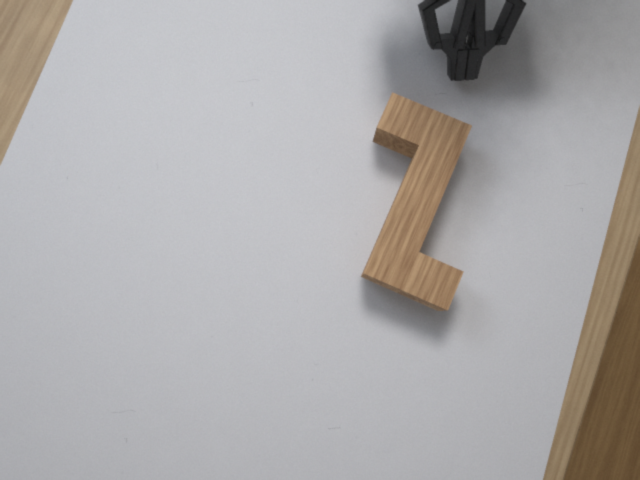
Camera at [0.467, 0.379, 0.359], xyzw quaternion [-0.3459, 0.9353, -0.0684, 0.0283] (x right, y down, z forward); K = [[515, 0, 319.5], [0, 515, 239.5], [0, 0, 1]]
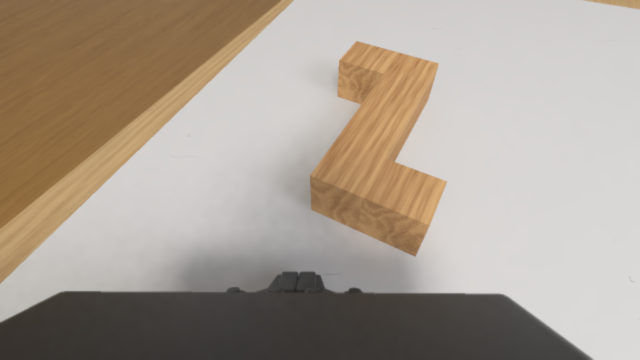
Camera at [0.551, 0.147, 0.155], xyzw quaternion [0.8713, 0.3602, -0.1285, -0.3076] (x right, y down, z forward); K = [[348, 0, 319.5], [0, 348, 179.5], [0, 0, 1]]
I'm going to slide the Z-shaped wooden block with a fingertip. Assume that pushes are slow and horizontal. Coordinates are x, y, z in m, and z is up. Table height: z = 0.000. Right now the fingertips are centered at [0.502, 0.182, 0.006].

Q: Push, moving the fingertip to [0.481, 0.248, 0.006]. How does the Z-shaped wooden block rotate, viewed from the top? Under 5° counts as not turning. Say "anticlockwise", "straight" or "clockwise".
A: straight

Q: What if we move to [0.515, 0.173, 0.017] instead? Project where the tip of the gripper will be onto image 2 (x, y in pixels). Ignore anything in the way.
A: [303, 314]

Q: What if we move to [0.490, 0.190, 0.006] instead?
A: [293, 257]
